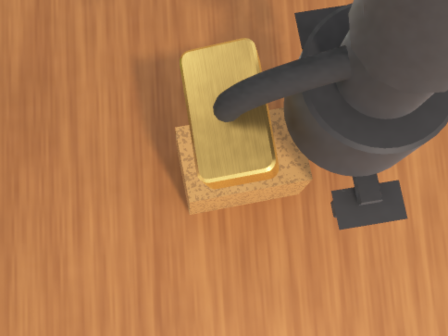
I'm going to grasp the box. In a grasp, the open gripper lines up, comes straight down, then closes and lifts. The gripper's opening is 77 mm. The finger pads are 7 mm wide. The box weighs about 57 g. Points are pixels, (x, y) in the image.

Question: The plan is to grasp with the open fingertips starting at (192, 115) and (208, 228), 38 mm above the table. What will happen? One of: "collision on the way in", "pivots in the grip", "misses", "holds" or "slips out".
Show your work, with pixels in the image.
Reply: Way in: clear.
The fingers overlap it by 20 mm from their tips.
Width at the pads: 49 mm
Once gripped, the pads press on it about 5° from head-on.
Weight: about 57 g
Center of mass: (240, 162), 28 mm horizontally from the middle of where it's gripped
The pads can hold that.
Answer: holds
